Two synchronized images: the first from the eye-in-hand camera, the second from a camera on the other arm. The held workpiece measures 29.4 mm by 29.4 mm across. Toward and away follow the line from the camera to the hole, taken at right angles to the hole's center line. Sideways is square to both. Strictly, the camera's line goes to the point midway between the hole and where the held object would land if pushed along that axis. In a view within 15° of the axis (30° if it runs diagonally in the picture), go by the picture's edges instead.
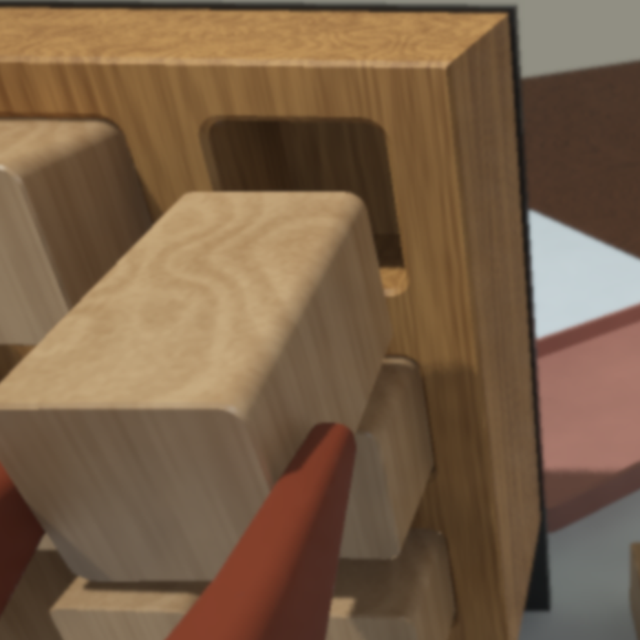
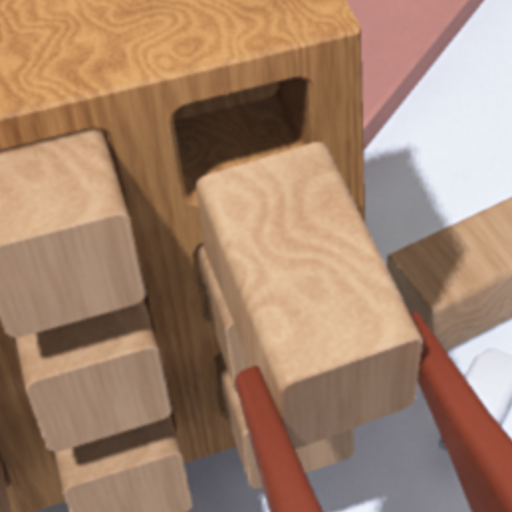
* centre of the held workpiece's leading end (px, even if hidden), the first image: (293, 272)
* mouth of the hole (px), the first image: (308, 211)
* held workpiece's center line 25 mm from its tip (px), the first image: (237, 361)
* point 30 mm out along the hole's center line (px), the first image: (231, 283)
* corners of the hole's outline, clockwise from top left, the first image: (200, 121), (381, 124), (406, 291), (244, 288)
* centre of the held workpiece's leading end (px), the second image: (263, 197)
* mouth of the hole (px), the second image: (247, 143)
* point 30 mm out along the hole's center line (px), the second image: (287, 239)
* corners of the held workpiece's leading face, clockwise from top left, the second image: (196, 177), (323, 139), (323, 215), (206, 253)
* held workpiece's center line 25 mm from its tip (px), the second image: (303, 287)
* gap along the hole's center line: 11 mm
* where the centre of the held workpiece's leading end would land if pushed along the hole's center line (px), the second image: (249, 164)
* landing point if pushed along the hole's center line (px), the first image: (316, 247)
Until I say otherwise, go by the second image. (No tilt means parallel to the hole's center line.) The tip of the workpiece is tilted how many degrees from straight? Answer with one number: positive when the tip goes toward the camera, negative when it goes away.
+7°
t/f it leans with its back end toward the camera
false
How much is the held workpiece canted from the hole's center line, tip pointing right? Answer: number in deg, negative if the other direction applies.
-1
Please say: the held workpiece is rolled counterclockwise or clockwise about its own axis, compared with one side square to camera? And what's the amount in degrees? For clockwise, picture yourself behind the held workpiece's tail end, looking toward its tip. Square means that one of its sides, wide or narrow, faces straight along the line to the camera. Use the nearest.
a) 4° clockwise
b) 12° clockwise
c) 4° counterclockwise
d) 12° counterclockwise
b
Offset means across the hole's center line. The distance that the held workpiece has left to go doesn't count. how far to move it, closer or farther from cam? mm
closer, 7 mm
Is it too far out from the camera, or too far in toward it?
Too far out from the camera, 7 mm.
